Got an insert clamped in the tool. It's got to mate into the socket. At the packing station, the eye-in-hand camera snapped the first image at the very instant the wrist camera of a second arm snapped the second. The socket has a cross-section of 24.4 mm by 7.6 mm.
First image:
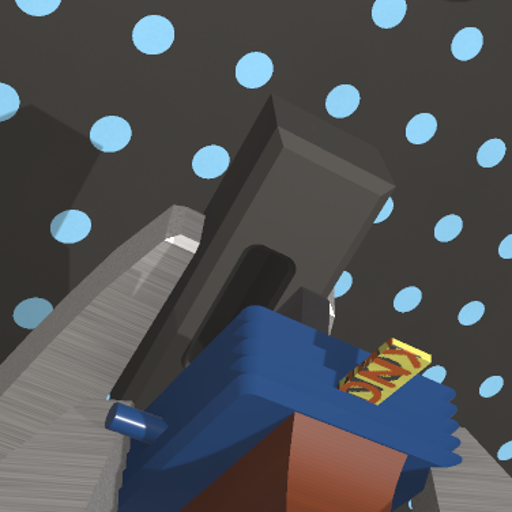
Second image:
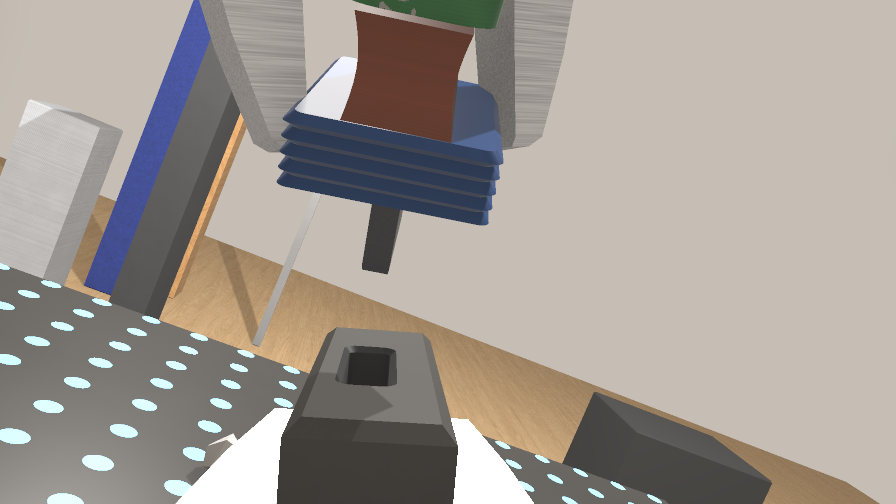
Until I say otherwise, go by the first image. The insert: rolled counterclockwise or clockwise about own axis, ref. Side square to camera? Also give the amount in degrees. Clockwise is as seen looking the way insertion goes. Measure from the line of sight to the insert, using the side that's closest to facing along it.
clockwise, 30 degrees
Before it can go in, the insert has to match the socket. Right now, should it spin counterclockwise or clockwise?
counterclockwise
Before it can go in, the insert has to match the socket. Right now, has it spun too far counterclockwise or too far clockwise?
clockwise
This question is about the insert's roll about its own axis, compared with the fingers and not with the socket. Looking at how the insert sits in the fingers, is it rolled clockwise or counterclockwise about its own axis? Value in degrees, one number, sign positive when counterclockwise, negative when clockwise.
-29
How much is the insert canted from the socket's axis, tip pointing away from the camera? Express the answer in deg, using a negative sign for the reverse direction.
-22
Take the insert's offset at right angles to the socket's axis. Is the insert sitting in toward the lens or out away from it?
in
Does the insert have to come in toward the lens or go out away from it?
out
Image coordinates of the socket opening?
(238, 315)
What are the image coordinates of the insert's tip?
(275, 329)
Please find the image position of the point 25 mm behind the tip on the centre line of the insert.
(264, 486)
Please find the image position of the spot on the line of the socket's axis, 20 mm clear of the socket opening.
(240, 380)
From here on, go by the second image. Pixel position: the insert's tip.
(382, 245)
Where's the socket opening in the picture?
(368, 363)
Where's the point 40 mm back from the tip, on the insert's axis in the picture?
(421, 19)
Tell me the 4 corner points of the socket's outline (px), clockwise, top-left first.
(350, 346), (390, 349), (390, 385), (340, 382)
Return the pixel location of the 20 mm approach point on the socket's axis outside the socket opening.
(377, 246)
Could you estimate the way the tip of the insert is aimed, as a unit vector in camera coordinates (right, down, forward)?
[-0.20, 0.87, 0.44]
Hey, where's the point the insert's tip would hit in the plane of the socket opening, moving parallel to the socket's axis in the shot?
(373, 351)
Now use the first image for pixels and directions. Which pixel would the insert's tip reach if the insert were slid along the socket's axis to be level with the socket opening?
(269, 271)
